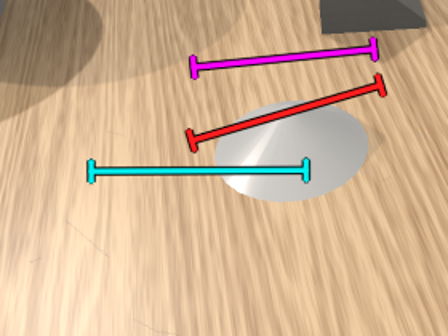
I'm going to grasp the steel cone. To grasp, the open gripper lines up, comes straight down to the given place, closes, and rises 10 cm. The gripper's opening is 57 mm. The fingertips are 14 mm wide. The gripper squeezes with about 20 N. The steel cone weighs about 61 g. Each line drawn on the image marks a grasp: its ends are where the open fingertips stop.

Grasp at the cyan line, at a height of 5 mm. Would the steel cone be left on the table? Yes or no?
Yes
